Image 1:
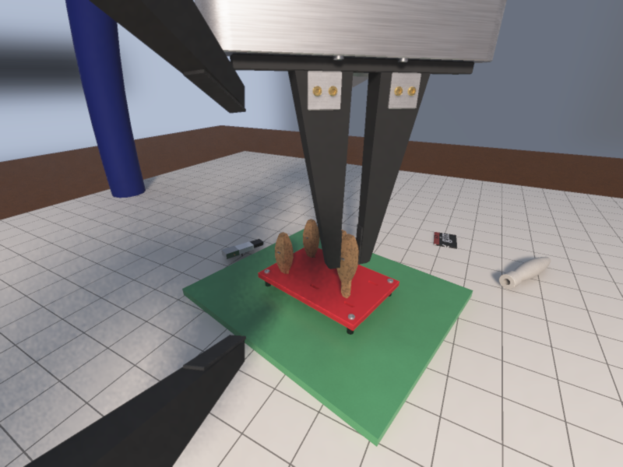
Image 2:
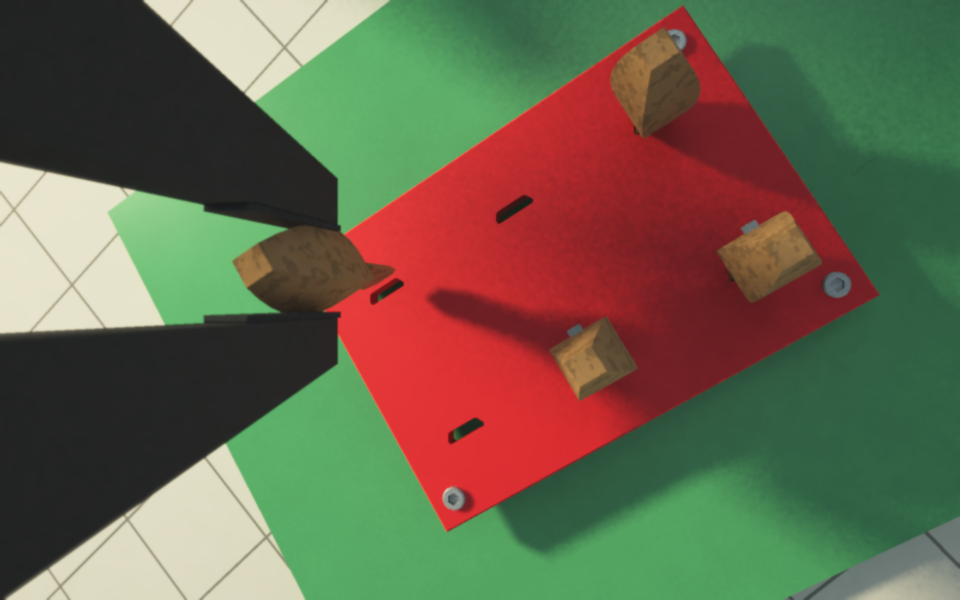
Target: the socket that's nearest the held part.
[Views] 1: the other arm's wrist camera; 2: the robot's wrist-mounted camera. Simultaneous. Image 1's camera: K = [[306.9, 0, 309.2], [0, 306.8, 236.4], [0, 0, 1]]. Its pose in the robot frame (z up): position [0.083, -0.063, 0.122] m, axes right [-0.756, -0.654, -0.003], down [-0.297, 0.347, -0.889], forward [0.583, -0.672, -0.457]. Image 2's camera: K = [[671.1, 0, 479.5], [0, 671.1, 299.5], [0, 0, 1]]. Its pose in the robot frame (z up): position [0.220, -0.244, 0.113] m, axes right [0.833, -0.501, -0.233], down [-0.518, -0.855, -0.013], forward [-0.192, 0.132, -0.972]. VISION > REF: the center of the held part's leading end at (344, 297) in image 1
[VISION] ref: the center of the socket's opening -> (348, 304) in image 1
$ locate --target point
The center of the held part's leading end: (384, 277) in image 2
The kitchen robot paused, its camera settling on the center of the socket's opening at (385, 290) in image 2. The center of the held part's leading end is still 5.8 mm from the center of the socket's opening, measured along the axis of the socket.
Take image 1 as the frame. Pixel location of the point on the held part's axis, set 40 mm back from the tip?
(348, 248)

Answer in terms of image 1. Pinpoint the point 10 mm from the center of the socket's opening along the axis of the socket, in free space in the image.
(349, 293)

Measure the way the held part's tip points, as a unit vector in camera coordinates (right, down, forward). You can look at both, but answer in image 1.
[-0.01, 0.89, 0.45]

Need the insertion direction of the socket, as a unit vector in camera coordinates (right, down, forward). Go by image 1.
[0.00, 0.89, 0.46]

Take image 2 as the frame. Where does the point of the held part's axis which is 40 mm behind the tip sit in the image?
(285, 268)

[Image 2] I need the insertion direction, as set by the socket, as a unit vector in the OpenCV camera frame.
[0.23, 0.01, 0.97]

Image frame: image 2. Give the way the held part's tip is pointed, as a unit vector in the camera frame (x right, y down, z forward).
[0.23, 0.00, 0.97]

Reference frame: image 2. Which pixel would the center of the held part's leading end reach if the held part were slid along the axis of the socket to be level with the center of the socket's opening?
(394, 278)

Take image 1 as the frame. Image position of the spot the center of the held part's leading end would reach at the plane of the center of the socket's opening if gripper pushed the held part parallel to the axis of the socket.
(344, 303)

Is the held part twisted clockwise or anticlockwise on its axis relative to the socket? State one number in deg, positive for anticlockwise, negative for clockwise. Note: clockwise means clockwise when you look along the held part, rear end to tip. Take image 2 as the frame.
0

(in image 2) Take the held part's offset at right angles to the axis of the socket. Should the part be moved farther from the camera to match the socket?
Yes

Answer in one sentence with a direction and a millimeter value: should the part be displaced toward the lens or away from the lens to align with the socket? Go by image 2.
It should be displaced 1.7 mm away from the lens.

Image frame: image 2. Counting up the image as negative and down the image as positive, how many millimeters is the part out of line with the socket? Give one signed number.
-2.8 mm

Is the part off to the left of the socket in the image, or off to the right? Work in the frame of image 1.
It's off to the left.

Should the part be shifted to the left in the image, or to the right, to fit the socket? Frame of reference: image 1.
It should be shifted to the right.
